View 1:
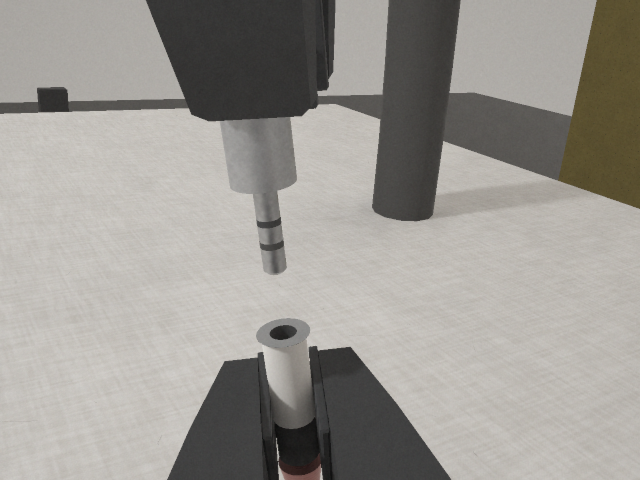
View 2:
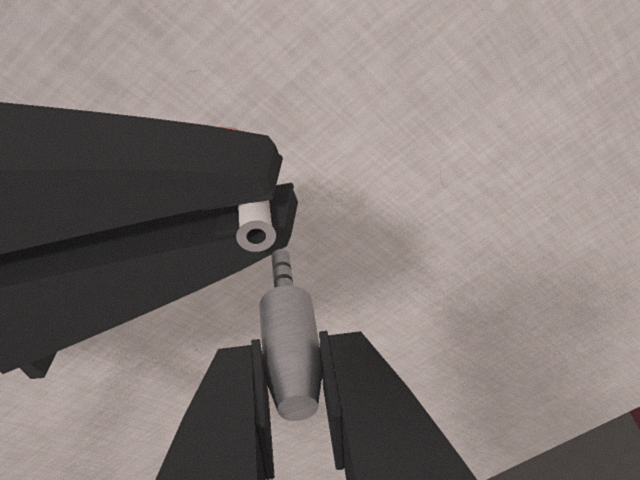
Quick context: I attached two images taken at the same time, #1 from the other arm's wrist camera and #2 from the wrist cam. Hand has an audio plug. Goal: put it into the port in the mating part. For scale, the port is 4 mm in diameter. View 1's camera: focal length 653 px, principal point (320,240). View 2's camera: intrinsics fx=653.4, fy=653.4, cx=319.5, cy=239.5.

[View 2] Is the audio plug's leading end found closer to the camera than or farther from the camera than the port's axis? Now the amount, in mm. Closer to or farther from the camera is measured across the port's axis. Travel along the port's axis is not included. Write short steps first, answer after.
View 2: tip at (280,254), port at (256,236)
View 1: tip at (275,271), port at (283,332)
Let g be the gap along the axis, d the offset away from view 2's camera, and s the offset to the right in view 2
s ≈ 4.4 mm
In view 2 it looks 3.8 mm out along the axis: 0.62 g + 0.79 d - 0.02 s = 3.8
In view 1 it looks 9.1 mm out along the axis: 0.85 g - 0.15 d + 0.5 s = 9.1
Solving: g = 7.9 mm, d = -1.3 mm
So: 1.3 mm closer

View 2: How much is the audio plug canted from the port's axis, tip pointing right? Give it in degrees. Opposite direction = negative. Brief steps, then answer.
Tip at (280,254)
30 mm back along its center line: (294,376)
If it were straight, that would be at (294,376)
The difference has a component of 0.0 px left
At about 6.38 px/mm, that's 0.0 / 6.38 = 0.0 mm
Its tail end leans asin(0.0 / 30) = 0° that way
So: 0

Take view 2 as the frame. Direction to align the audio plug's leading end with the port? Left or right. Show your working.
Tip at (280,254), port at (256,236)
Gap along the axis ≈ 7.9 mm
Pushed straight in, it lands at (277,229)
Its miss has a component of 21.6 px right
Scale that way ≈ 4.96 px/mm
Offset = 21.6 / 4.96 = 4.4 mm
So: Left
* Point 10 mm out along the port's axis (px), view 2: (258,268)
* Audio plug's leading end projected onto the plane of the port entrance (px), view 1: (281,317)
